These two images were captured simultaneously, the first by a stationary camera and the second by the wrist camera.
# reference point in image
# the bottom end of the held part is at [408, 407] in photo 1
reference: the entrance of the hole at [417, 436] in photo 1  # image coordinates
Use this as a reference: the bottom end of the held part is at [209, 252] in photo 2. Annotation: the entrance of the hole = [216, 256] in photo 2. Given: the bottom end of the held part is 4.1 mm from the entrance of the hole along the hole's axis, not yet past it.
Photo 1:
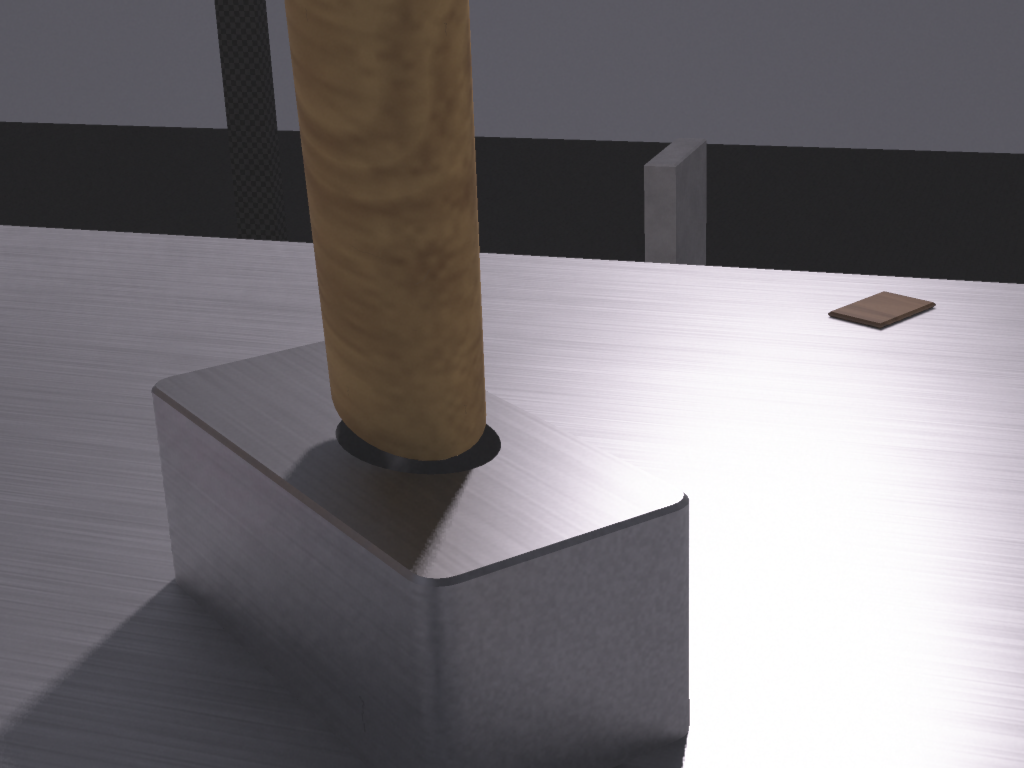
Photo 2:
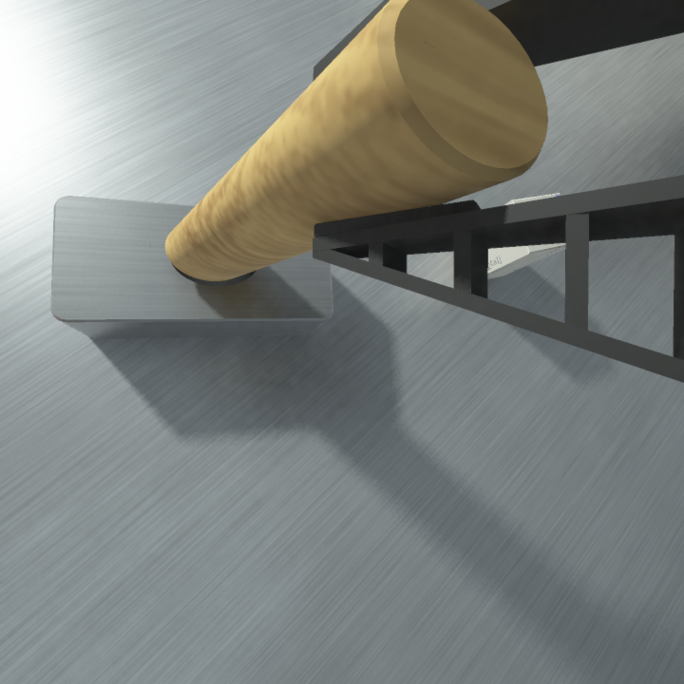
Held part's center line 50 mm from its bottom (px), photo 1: [384, 114]
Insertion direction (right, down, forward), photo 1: [0.04, 0.94, 0.35]
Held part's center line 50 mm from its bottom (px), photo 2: [265, 218]
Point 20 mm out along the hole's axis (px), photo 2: [216, 235]
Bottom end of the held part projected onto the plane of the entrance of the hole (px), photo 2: [209, 256]
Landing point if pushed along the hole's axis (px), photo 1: [409, 432]
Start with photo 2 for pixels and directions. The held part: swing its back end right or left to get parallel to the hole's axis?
Left
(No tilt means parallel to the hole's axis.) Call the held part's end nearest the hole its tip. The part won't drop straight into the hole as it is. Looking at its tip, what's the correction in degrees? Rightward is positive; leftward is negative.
+16°
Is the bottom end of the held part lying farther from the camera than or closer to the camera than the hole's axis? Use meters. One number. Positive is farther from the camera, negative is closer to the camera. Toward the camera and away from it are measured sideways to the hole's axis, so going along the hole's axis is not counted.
0.0000
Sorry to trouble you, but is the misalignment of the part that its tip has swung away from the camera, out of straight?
Yes
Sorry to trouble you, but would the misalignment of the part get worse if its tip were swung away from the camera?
Yes
